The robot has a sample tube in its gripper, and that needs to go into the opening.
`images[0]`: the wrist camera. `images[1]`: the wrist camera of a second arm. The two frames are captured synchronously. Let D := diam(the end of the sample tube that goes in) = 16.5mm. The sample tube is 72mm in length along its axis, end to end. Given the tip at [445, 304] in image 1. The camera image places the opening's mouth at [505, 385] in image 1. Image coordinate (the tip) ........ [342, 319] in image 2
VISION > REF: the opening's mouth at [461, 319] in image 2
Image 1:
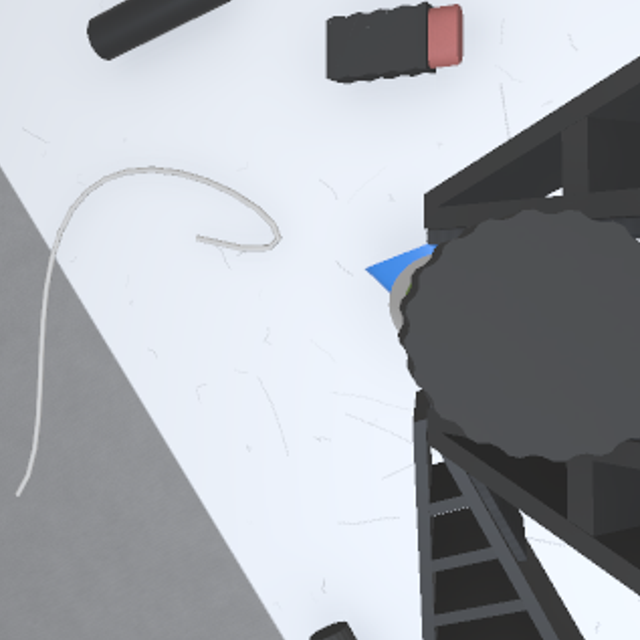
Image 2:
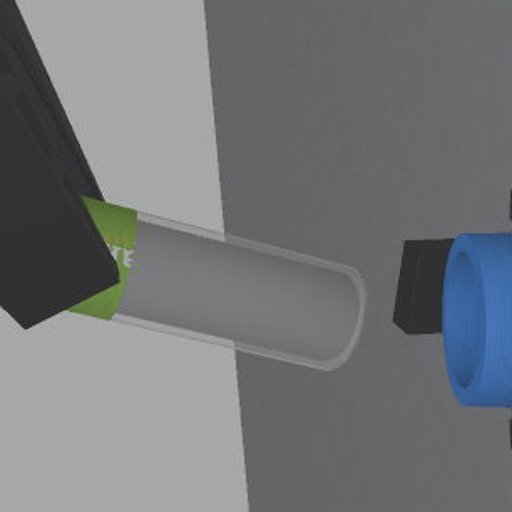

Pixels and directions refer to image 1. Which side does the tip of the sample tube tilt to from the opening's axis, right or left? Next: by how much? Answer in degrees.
left, 17.5°
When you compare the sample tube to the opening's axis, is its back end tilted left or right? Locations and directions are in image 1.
right
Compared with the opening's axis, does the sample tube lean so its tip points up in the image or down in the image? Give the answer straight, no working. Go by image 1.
up
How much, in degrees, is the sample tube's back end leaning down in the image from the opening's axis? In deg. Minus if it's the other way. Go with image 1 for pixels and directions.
+17.7
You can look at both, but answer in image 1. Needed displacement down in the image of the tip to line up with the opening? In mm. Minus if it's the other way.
+11.4
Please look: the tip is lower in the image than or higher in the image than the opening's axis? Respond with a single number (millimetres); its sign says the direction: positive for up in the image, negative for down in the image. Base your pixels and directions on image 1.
+11.4
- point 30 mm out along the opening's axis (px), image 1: [452, 353]
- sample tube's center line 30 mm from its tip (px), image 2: [158, 274]
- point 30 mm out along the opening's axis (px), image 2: [237, 316]
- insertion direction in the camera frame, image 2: [0.98, 0.00, -0.19]
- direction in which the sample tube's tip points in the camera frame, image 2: [0.96, 0.23, 0.18]
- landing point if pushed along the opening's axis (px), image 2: [441, 320]
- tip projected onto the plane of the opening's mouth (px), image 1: [470, 322]
